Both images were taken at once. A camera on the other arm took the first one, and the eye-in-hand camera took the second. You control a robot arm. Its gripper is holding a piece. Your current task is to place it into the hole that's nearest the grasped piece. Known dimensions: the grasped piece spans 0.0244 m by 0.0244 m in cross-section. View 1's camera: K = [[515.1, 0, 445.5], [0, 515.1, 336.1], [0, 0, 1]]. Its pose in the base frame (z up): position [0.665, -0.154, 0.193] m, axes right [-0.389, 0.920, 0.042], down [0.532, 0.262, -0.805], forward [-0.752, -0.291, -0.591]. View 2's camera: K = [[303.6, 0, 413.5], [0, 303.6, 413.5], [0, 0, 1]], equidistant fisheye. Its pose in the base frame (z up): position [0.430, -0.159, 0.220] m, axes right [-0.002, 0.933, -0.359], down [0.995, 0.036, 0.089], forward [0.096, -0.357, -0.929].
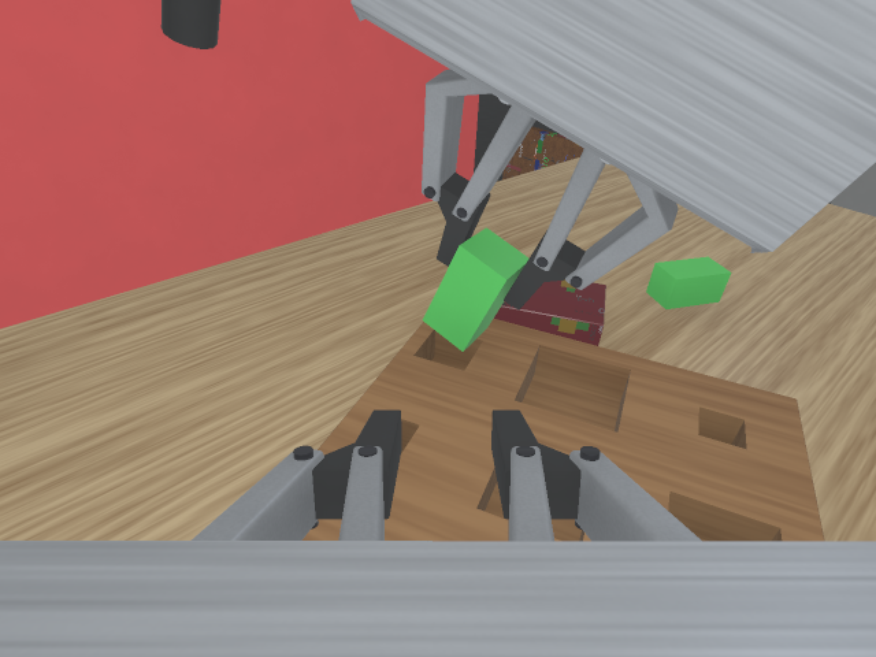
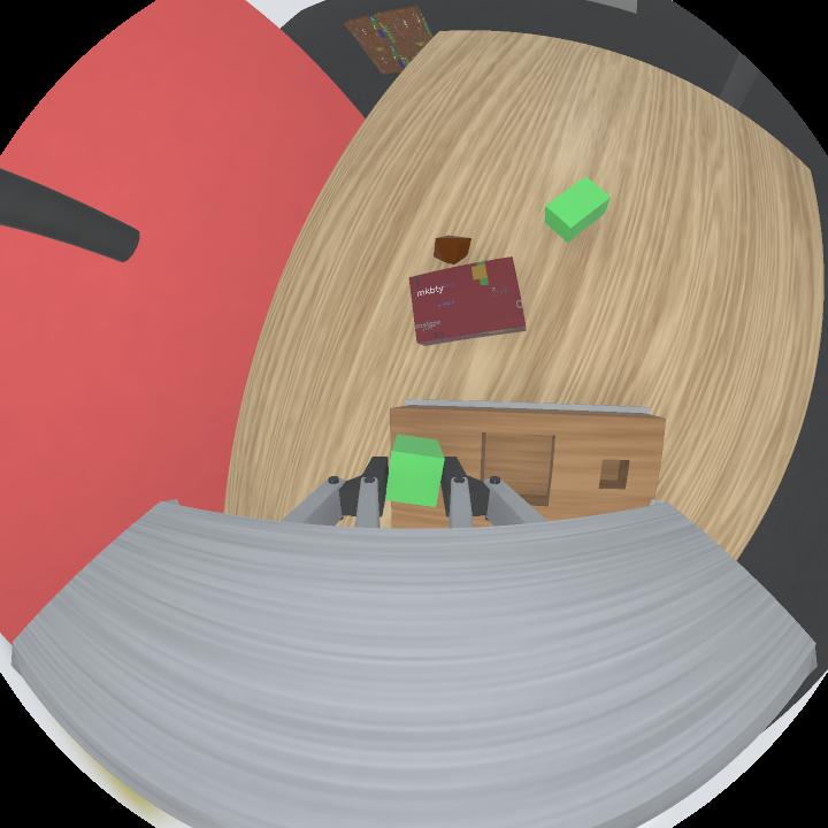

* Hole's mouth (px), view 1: (449, 347)
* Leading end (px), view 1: (455, 324)
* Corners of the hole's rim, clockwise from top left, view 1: (435, 327), (483, 340), (464, 370), (413, 355)
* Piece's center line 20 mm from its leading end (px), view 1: (472, 295)
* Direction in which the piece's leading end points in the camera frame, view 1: [-0.36, 0.65, 0.66]
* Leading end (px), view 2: (414, 456)
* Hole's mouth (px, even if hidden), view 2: (419, 462)
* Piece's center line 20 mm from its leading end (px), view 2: (414, 465)
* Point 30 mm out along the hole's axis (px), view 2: (401, 475)
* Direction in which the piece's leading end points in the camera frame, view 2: [0.00, -0.10, 0.99]
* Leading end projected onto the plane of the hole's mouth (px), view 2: (419, 452)
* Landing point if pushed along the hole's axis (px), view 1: (454, 340)
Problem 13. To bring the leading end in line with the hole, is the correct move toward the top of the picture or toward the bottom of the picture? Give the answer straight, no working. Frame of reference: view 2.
Down
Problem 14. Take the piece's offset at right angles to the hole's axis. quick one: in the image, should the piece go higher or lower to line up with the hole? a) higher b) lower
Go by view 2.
b
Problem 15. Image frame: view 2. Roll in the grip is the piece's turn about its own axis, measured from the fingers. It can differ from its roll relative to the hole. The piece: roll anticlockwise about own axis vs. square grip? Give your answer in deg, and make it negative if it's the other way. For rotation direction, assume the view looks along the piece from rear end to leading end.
-9
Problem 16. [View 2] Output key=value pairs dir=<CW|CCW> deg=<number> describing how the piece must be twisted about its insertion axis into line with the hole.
dir=CCW deg=9
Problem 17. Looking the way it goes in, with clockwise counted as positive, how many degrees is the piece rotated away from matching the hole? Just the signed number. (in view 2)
+9
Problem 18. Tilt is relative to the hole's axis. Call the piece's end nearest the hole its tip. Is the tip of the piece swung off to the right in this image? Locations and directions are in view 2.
No.
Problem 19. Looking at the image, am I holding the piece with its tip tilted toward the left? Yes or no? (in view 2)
Yes
